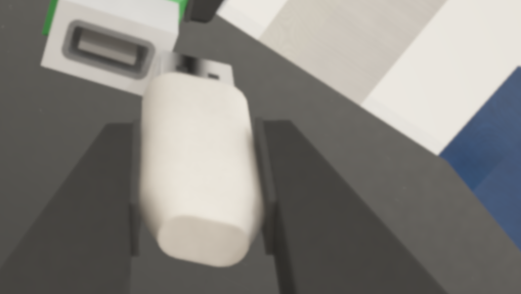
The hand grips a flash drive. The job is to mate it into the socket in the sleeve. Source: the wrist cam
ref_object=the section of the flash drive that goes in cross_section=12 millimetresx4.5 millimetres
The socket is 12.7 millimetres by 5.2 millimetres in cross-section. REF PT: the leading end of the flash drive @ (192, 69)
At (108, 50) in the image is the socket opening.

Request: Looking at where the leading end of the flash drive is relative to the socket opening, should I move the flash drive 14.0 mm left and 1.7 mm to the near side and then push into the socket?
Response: No. Twist the flash drive 3 degrees clockwise, as seen from its tail end. Then make that move, and slide it straight in.
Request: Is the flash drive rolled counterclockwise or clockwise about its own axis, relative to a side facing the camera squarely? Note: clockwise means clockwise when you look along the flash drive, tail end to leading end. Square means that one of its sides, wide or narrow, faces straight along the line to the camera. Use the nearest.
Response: clockwise
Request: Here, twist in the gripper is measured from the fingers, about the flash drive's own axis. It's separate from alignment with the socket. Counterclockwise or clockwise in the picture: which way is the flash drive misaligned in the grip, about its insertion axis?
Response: clockwise
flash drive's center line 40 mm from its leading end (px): (201, 209)
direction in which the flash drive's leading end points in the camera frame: [0.04, -0.58, 0.81]
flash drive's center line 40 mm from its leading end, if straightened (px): (193, 207)
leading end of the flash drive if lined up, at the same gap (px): (107, 52)
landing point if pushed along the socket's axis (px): (192, 66)
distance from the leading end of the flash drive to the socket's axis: 14.1 mm
